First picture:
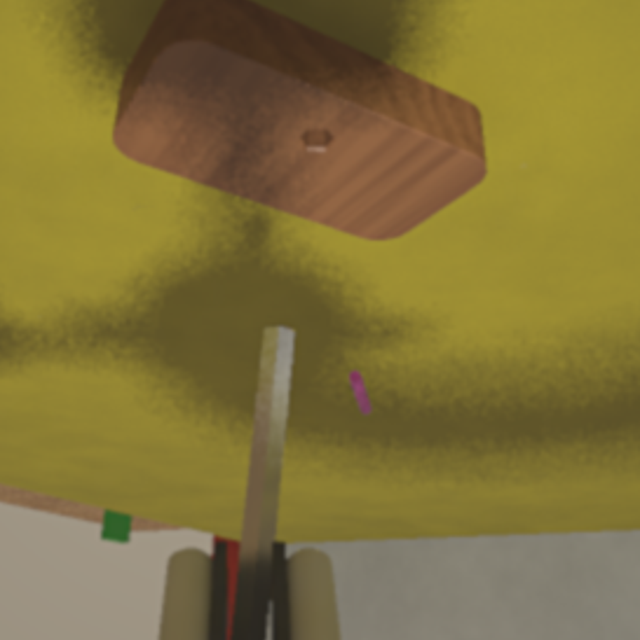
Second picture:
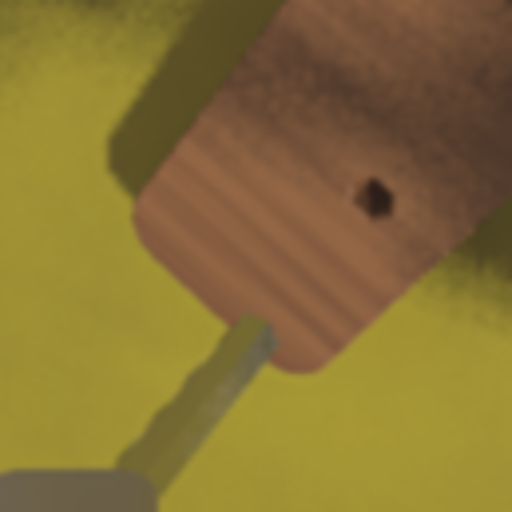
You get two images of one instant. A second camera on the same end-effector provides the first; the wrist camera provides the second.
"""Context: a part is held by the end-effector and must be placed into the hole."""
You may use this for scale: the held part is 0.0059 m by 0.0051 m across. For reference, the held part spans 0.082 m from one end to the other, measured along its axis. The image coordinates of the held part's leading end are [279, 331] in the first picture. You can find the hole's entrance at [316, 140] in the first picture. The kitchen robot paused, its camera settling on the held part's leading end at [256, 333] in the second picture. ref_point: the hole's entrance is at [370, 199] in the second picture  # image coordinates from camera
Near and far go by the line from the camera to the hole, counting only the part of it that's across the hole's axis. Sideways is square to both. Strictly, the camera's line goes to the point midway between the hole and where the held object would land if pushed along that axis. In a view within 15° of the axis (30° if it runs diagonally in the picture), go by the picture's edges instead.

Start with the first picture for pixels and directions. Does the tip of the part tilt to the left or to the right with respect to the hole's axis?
Right
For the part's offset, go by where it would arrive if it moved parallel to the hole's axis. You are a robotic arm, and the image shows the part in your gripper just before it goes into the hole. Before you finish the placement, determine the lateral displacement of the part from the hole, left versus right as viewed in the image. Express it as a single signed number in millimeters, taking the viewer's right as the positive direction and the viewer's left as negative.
-6.1 mm
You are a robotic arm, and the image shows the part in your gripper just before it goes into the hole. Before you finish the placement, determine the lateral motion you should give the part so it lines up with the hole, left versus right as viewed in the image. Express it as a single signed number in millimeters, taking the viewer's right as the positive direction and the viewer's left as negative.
+6.1 mm
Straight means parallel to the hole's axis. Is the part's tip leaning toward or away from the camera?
It's leaning away from the camera.
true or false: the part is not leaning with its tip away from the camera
false
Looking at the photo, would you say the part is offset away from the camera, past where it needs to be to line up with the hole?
No
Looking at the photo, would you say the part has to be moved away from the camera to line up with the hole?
Yes
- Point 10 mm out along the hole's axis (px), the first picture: [316, 181]
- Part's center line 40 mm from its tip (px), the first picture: [254, 574]
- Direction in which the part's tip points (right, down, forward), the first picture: [0.11, -0.87, 0.47]
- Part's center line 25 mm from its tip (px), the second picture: [152, 460]
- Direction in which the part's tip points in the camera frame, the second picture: [0.52, -0.33, 0.79]
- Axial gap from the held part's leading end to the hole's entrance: 44.0 mm
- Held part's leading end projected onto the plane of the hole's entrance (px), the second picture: [395, 168]
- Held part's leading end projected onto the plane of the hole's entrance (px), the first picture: [286, 130]
